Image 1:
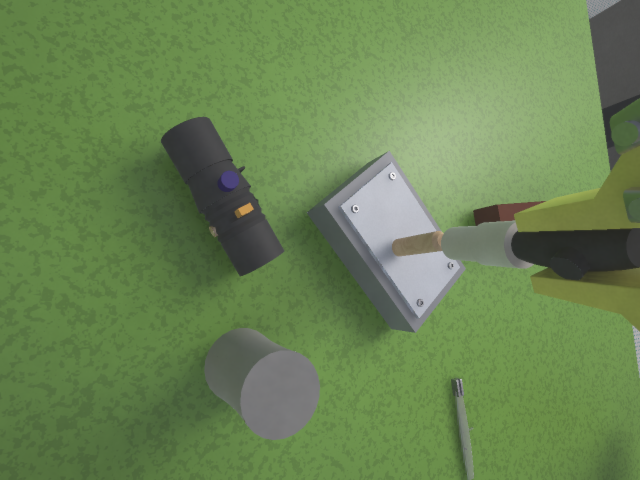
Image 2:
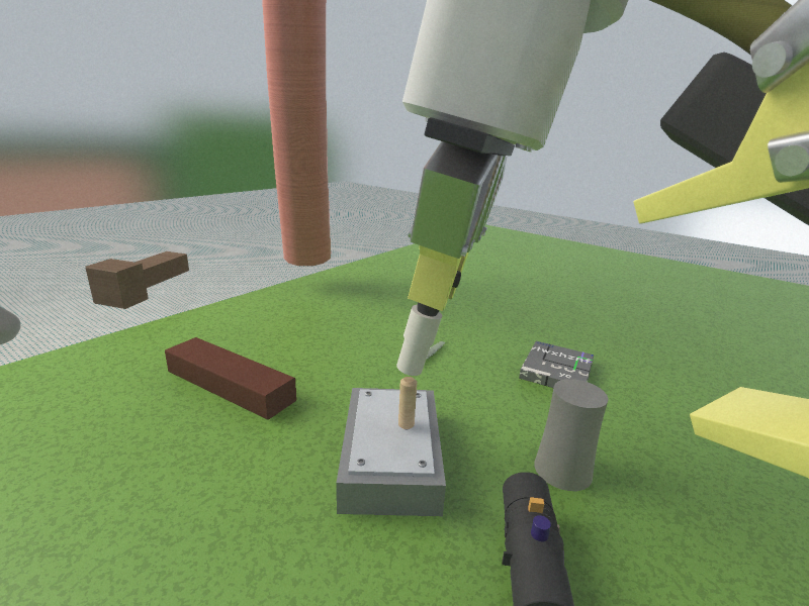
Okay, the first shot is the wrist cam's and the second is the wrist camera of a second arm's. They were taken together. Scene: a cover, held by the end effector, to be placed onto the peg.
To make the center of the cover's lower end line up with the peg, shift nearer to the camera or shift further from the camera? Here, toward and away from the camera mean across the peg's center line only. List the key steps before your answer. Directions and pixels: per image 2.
Image 2: leading end at (409, 368), peg at (408, 379)
Image 1: leading end at (454, 243), peg at (442, 240)
Let g be the gap along the axis, d the offset away from image 2's camera, and s the offset to the right in image 2
s ≈ -0.1 mm
In image 2 it looks 5.4 mm out along the axis: 0.85 g + 0.53 d = 5.4
In image 1 it looks 1.9 mm across the axis (down is positive): 0.89 d + 0.46 s = 1.9
Solving: g = 5.0 mm, d = 2.2 mm
Answer: nearer
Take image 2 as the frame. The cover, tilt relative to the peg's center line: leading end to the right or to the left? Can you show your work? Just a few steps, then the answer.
Leading end at (409, 368)
30 mm back along its center line: (425, 317)
If it were straight, that would be at (412, 315)
The difference has a component of 13.0 px to the right
At about 2.03 px/mm, that's 13.0 / 2.03 = 6.4 mm
Its tail end leans asin(6.4 / 30) = 12° that way, so its leading end points to the left
Answer: left
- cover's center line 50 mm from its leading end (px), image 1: (575, 245)
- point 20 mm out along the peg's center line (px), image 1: (483, 233)
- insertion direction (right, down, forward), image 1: [-0.45, 0.13, 0.88]
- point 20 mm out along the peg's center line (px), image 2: (410, 344)
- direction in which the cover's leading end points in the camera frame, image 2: [-0.26, 0.89, 0.37]
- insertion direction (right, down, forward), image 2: [-0.05, 0.92, 0.38]
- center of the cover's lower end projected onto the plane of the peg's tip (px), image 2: (408, 377)
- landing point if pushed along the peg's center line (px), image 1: (445, 244)
